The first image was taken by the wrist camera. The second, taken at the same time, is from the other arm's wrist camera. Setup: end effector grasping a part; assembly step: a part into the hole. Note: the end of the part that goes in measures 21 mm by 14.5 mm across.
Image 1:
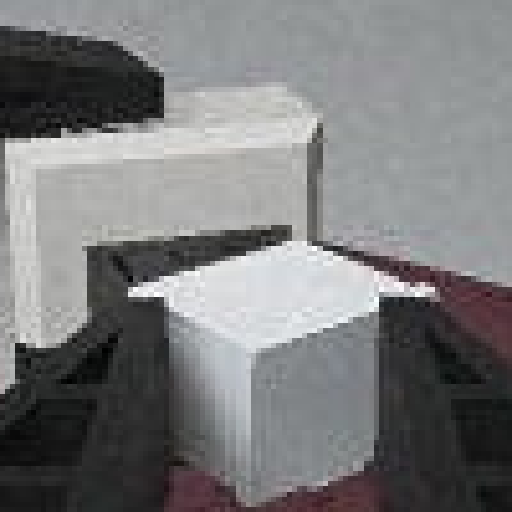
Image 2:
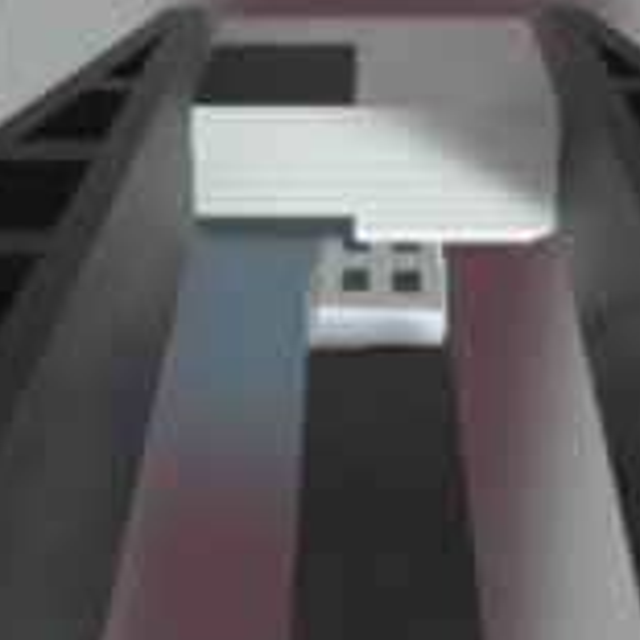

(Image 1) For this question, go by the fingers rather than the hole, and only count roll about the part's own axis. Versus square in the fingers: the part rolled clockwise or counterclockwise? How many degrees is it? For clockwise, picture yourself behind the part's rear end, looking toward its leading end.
2° clockwise
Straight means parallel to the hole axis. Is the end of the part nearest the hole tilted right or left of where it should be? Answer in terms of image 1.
left
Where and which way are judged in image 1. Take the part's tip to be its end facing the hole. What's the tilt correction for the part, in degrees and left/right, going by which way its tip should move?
23° right
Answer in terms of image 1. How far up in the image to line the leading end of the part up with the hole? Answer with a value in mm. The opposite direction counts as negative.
0.0
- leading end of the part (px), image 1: (214, 331)
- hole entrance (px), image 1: (191, 304)
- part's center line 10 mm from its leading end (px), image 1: (282, 365)
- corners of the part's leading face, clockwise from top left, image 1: (127, 288), (296, 238), (293, 370), (129, 428)
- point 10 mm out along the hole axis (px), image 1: (219, 339)
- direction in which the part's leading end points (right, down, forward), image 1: [-0.65, -0.33, 0.69]
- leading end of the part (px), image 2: (381, 241)
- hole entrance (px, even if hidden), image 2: (381, 182)
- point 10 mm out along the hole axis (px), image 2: (381, 258)
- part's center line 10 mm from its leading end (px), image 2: (378, 294)
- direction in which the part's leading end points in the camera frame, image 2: [0.04, -0.75, -0.67]
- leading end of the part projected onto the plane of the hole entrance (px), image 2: (381, 181)
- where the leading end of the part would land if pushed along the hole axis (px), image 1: (192, 304)
